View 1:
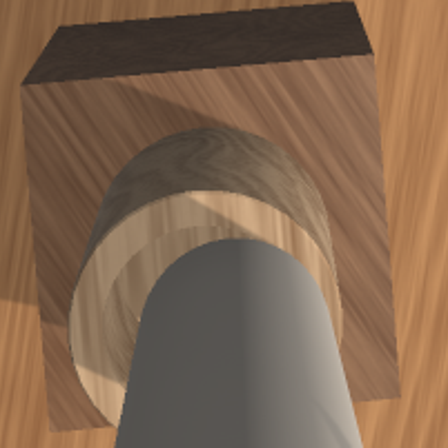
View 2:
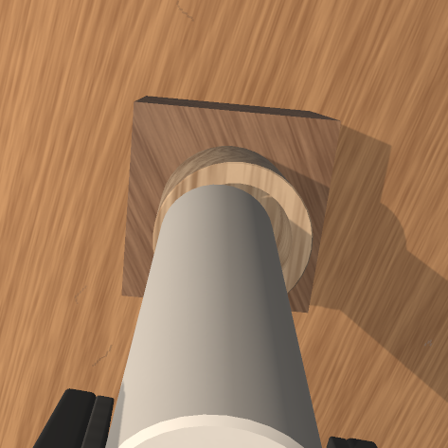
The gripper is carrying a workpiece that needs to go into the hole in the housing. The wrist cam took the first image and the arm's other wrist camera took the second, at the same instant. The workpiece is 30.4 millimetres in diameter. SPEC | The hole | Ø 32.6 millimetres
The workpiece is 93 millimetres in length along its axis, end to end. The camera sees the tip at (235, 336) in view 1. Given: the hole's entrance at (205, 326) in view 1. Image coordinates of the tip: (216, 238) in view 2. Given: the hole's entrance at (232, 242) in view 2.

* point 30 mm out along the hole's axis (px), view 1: (197, 419)
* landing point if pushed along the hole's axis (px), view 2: (215, 236)
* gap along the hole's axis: 2.0 mm

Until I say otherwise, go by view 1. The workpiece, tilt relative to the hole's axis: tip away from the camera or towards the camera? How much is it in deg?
7 degrees away

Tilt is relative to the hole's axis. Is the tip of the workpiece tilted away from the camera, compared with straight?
Yes
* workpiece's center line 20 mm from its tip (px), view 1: (236, 379)
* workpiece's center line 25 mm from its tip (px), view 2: (215, 279)
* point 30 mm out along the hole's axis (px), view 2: (241, 278)
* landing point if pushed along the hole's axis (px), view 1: (235, 330)
